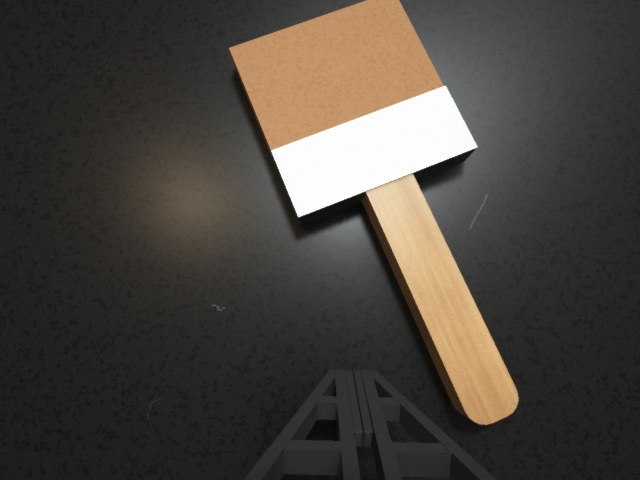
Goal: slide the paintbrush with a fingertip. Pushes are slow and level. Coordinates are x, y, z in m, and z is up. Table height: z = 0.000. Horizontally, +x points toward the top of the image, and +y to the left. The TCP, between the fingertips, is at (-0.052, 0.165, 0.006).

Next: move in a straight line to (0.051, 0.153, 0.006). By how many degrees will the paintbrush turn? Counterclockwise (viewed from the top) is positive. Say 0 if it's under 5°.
0

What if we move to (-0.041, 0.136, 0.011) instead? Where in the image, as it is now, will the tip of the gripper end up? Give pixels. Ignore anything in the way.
(443, 344)

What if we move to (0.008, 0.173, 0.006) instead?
(328, 203)
